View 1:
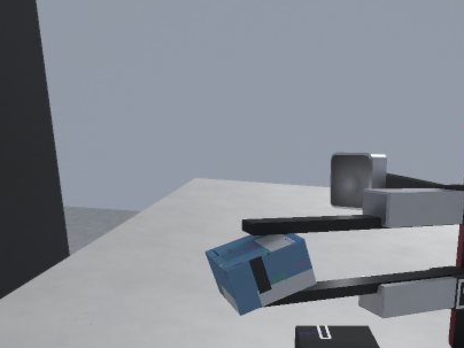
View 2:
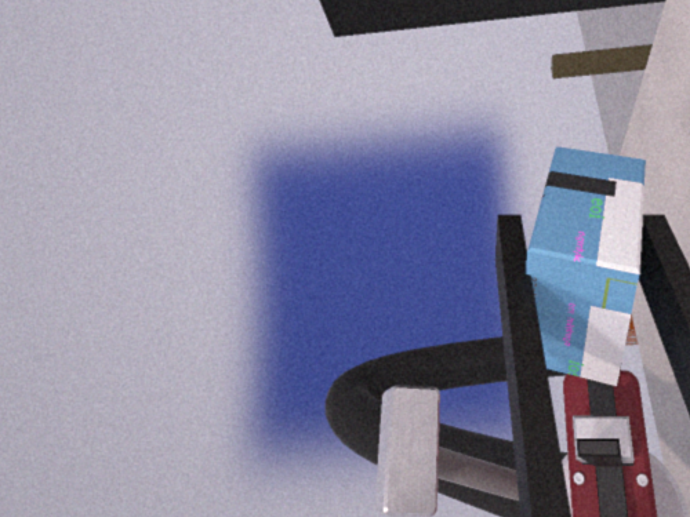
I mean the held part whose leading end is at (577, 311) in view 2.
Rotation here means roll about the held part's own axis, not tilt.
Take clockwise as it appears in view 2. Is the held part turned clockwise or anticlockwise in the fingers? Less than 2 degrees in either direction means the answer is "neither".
Clockwise
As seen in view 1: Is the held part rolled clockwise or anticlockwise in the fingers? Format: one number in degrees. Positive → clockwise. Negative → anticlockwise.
-18
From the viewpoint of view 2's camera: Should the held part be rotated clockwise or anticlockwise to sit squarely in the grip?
Anticlockwise
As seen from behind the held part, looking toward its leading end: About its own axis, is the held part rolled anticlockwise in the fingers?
No
